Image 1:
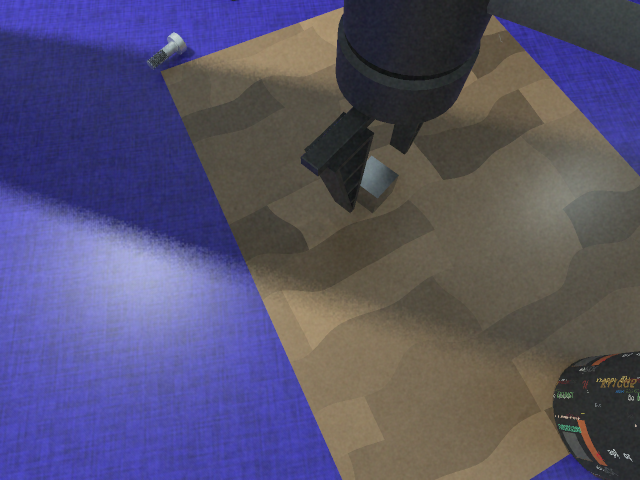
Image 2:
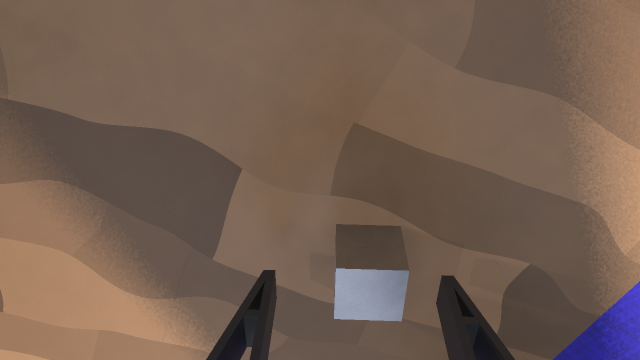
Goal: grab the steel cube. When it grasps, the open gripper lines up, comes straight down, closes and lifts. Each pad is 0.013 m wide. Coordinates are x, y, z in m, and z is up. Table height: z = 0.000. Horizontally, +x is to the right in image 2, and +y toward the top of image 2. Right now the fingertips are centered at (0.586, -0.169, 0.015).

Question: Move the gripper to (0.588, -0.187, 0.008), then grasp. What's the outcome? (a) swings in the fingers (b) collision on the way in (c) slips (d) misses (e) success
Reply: d
